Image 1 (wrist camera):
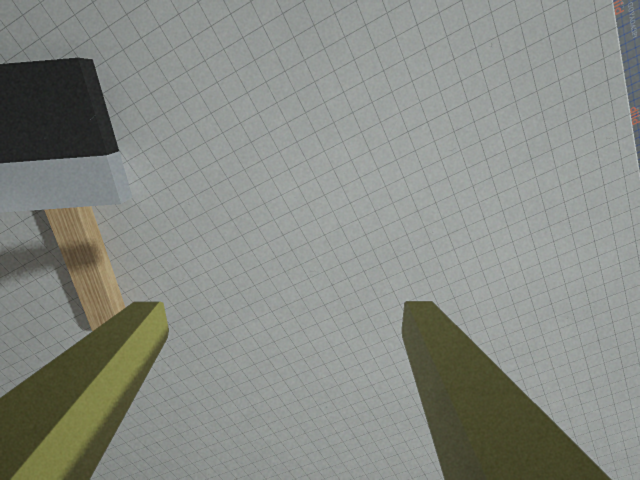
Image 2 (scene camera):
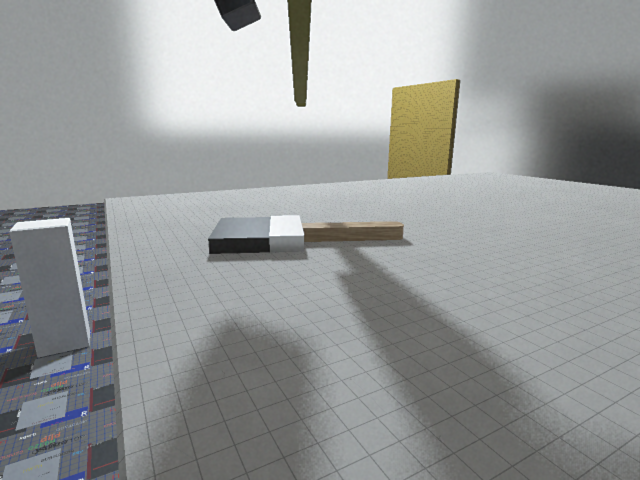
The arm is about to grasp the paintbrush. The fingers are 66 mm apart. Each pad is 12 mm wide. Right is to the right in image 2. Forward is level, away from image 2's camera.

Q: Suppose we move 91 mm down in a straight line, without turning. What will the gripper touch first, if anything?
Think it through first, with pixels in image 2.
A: Path of the gripper's tip: (300, 105) to (301, 187)
Height above the table: 115 mm to 24 mm
Nothing is in the way.
Answer: Nothing
